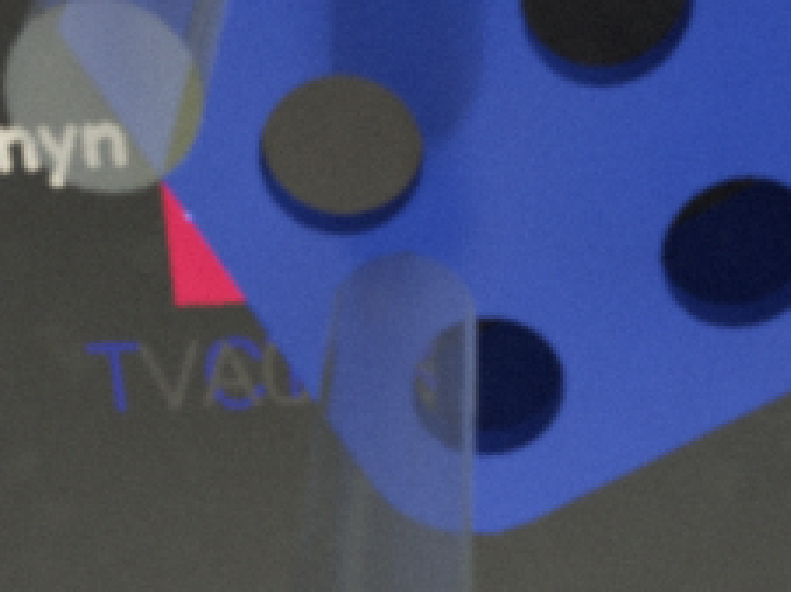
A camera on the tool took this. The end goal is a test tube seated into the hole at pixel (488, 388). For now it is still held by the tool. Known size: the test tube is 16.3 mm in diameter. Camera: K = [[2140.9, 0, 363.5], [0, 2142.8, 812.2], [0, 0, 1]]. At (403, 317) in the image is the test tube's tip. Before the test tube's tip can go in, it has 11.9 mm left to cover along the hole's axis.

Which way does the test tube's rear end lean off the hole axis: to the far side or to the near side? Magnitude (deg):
0.0°

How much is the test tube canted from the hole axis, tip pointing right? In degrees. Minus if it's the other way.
1.2

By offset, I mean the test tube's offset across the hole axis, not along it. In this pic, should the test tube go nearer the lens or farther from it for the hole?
Farther

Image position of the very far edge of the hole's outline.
(487, 456)

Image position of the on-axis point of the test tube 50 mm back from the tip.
(384, 561)

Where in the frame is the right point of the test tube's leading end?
(469, 317)

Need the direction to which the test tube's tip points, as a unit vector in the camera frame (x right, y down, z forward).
[0.05, -0.63, 0.77]

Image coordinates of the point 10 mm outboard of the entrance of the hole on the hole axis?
(489, 429)

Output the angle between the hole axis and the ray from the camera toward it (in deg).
28.0°

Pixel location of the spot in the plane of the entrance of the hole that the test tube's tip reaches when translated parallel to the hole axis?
(404, 270)
